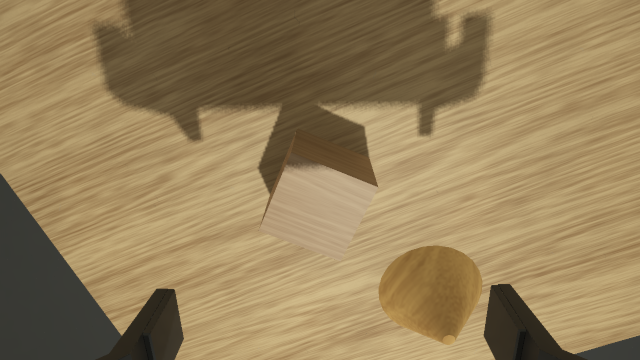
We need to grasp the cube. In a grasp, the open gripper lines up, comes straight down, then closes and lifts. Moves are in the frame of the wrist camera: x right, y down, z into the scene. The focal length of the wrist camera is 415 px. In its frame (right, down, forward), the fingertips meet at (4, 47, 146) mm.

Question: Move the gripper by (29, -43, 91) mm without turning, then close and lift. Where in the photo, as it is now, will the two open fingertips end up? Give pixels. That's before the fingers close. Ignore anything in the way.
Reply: (283, 188) and (473, 184)

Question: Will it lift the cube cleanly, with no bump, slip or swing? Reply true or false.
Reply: false
